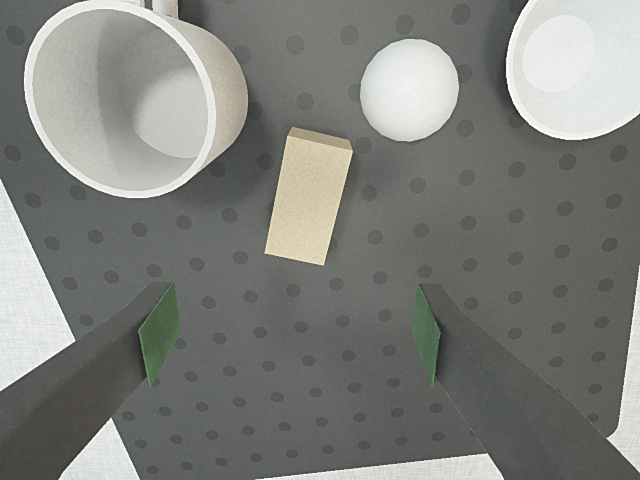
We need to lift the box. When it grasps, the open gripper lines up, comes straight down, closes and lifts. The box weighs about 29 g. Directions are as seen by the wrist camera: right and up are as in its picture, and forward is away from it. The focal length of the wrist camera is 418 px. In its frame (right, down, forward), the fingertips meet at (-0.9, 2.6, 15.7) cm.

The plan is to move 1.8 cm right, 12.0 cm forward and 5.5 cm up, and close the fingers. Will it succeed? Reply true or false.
true
